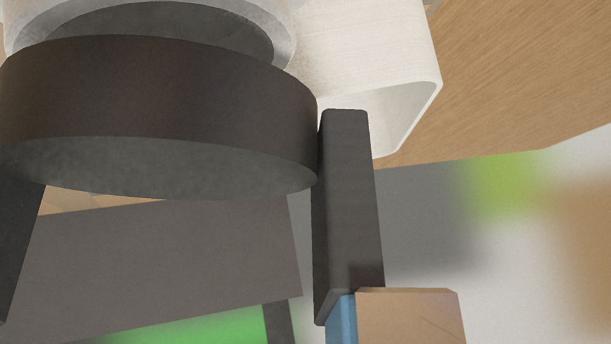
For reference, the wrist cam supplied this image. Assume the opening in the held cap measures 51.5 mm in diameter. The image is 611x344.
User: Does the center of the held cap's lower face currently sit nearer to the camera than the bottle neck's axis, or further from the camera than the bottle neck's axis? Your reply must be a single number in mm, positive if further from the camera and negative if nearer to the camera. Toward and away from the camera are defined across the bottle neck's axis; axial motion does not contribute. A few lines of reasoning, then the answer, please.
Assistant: Leading end at (172, 106), bottle neck at (165, 66)
Gap along the axis ≈ 6.4 mm
Pushed straight on, it lands at (168, 75)
Its miss has a component of 9.2 px further from the camera
Scale that way ≈ 2.35 px/mm
Offset = 9.2 / 2.35 = 3.9 mm
Answer: 3.9
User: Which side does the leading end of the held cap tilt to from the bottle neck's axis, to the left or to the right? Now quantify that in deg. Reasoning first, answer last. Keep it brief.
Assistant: Leading end at (172, 106)
10 mm back along its center line: (168, 156)
If it were straight, that would be at (178, 155)
The difference has a component of 9.6 px to the left
At about 5.49 px/mm, that's 9.6 / 5.49 = 1.7 mm
Its back end leans asin(1.7 / 10) = 10° that way, so its leading end points to the right
Answer: Right, 10°
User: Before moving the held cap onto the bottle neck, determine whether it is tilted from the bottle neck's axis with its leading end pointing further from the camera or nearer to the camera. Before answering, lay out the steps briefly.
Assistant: If it were straight, the held cap would be seen about 68° from end-on
It's seen about 71° from end-on
Its back end leans 71 - 68 = 3° further from the camera, so its leading end points nearer to the camera
Answer: Nearer
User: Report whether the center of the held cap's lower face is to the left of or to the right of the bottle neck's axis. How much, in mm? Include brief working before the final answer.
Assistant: Leading end at (172, 106), bottle neck at (165, 66)
Gap along the axis ≈ 6.4 mm
Pushed straight on, it lands at (168, 75)
Its miss has a component of 2.7 px to the right
Scale that way ≈ 5.4 px/mm
Offset = 2.7 / 5.4 = 0.5 mm
Answer: Right, 0.5 mm
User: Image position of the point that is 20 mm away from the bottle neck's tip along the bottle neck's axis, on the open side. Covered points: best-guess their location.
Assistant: (177, 169)
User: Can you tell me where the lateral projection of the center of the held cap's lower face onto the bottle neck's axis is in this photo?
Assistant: (168, 98)
